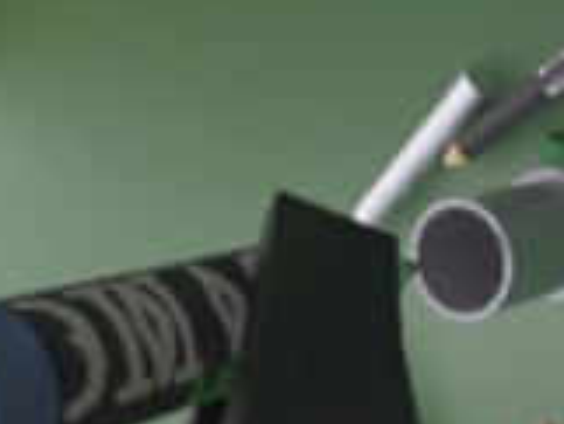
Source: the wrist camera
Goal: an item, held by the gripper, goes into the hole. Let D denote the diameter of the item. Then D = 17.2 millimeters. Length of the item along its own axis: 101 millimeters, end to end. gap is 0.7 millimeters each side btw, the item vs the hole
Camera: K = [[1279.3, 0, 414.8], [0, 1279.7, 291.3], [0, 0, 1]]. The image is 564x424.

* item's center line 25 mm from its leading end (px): (336, 289)
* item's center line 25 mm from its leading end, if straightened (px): (311, 294)
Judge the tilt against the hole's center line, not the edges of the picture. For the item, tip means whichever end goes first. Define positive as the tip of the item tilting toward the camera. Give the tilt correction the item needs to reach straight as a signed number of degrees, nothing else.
11.1
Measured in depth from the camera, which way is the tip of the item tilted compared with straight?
Away from the camera
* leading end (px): (415, 266)
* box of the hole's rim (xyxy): [416, 206, 505, 314]
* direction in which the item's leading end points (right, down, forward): [0.45, -0.15, 0.88]
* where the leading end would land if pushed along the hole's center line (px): (459, 254)
